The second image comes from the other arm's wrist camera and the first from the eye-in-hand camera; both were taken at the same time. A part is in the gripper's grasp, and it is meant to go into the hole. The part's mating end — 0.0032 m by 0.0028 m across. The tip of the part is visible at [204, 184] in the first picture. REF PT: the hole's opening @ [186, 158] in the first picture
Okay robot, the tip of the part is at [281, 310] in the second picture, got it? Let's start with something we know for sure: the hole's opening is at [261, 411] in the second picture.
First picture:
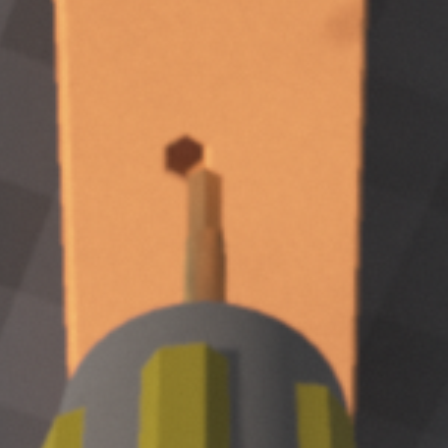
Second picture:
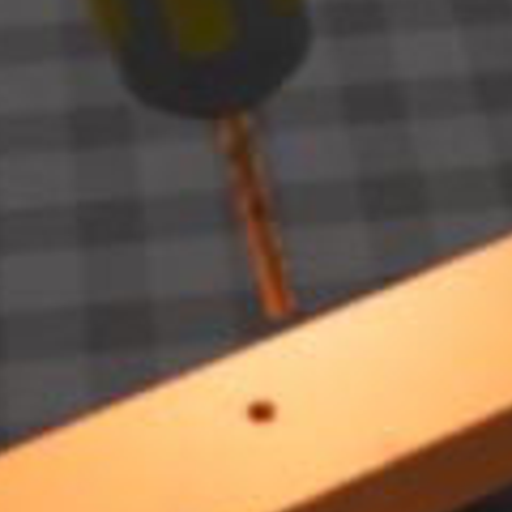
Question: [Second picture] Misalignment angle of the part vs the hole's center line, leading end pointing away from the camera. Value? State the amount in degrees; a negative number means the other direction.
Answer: -1

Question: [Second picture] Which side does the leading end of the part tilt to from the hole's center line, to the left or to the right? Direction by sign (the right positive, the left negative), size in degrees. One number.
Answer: 8

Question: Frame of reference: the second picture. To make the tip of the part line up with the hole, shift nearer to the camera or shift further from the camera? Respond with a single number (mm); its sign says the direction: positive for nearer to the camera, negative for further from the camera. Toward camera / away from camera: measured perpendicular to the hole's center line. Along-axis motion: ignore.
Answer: 1.3

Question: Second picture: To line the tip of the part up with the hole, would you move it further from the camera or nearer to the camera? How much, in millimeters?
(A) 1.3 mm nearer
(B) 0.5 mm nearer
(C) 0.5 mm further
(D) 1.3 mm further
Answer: A
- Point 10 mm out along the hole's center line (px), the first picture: [196, 201]
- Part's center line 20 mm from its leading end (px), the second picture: [246, 172]

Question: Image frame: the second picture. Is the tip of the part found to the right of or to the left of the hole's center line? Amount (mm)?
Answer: 3.2 mm right

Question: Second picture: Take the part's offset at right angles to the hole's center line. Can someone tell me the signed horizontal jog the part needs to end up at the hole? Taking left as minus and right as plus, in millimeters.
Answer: -3.2 mm
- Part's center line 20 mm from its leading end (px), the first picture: [204, 314]
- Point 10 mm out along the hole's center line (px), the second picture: [257, 354]
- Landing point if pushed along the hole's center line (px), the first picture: [189, 118]
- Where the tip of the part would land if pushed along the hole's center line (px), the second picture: [287, 402]

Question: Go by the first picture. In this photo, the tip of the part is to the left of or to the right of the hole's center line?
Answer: Right

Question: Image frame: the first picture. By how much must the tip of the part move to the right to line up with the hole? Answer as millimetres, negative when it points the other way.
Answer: -1.0
